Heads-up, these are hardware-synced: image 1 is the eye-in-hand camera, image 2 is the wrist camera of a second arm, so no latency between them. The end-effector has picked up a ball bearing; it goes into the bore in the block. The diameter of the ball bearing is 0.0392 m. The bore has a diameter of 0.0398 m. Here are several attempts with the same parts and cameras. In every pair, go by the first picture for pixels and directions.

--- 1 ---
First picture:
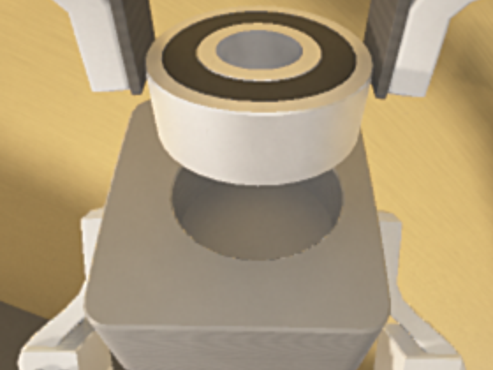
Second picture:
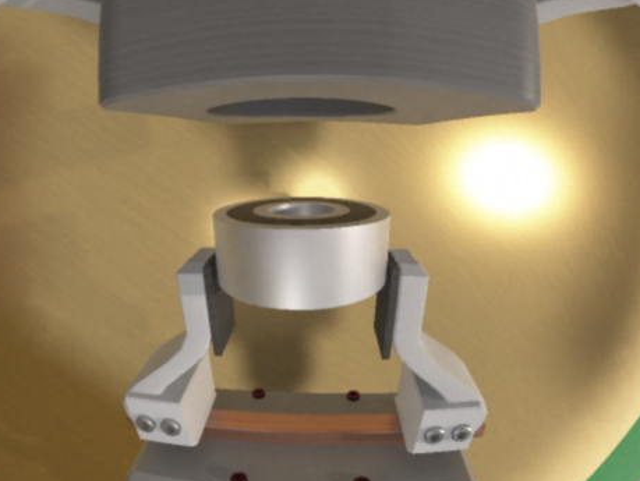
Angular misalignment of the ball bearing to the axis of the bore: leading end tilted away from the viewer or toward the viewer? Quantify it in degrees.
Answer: 0°
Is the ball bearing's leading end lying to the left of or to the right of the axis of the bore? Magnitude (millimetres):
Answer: 0.0 mm
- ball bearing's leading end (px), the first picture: [258, 114]

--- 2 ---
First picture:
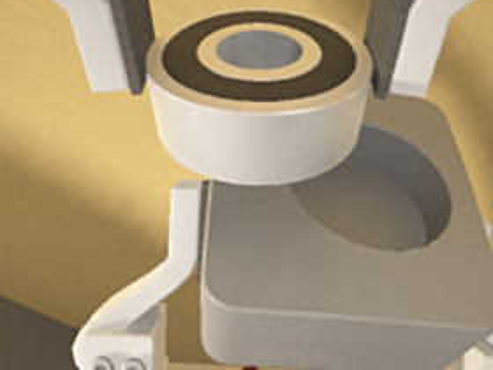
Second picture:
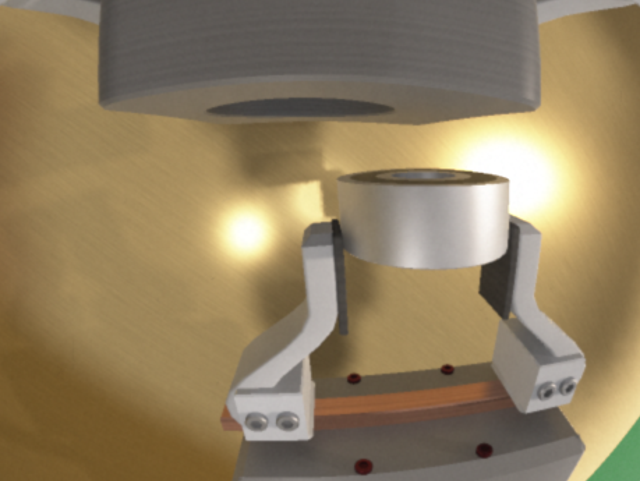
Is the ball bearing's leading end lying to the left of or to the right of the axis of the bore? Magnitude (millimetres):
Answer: left, 26.5 mm
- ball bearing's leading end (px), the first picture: [258, 114]

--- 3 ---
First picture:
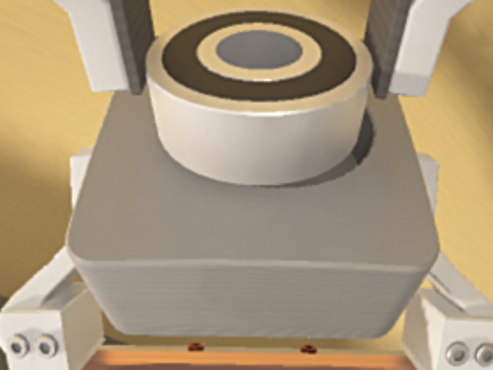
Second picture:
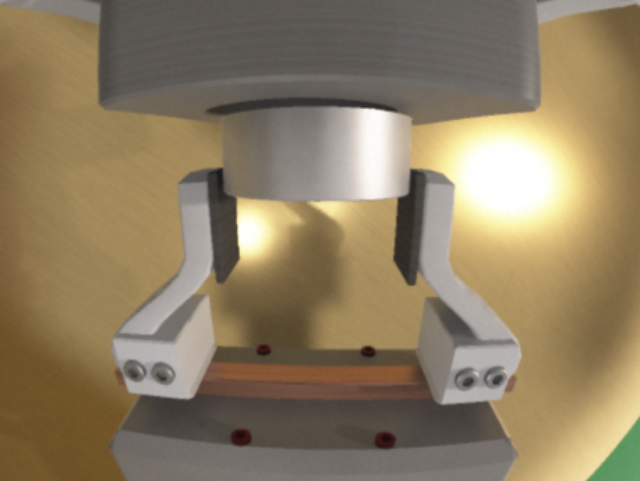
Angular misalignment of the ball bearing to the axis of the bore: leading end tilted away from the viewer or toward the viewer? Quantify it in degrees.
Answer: 0°
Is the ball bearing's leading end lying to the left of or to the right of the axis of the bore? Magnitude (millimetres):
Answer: left, 3.3 mm
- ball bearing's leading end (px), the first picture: [258, 114]

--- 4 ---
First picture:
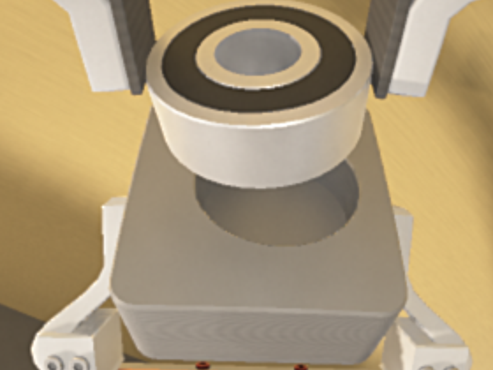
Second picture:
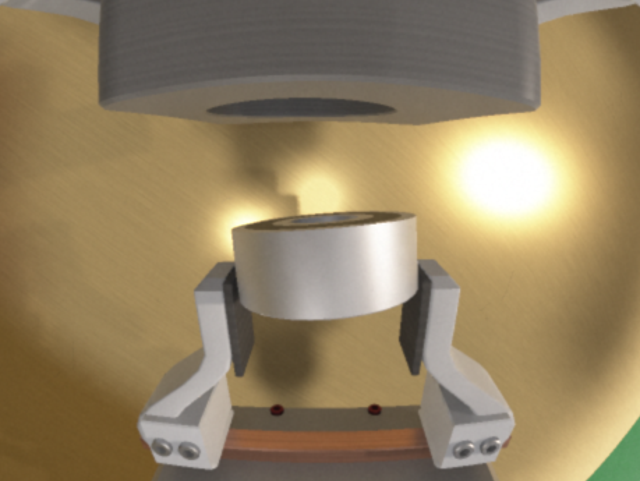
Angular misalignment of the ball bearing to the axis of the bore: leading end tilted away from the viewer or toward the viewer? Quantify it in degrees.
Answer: away, 7°
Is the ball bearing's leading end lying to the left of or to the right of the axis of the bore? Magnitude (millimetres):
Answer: left, 4.5 mm
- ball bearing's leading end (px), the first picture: [262, 111]
